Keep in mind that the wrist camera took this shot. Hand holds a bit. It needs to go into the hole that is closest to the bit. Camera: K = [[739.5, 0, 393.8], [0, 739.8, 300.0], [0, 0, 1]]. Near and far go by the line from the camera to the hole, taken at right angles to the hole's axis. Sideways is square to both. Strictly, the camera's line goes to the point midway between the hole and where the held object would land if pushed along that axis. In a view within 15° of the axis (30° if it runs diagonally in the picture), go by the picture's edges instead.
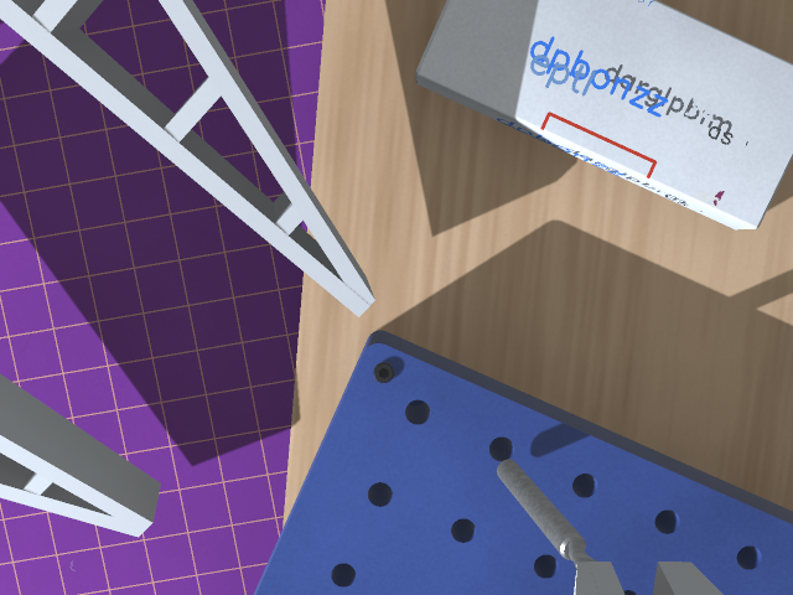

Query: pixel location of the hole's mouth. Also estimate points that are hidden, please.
(501, 449)

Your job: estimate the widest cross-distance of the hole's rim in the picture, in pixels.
25 px

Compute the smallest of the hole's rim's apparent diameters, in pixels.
24 px

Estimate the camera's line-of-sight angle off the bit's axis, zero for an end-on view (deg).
33°

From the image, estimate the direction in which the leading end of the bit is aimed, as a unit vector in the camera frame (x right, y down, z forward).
[-0.22, -0.21, 0.95]

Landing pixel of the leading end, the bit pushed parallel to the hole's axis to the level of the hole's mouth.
(504, 464)

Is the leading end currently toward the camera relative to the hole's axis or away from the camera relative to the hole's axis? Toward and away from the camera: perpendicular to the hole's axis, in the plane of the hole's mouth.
away

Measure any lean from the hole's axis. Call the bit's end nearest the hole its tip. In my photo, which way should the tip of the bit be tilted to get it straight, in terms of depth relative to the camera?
Away from the camera

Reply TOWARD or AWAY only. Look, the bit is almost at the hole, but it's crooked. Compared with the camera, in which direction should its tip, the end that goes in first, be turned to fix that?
AWAY

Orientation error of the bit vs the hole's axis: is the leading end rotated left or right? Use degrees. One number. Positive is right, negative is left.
-8
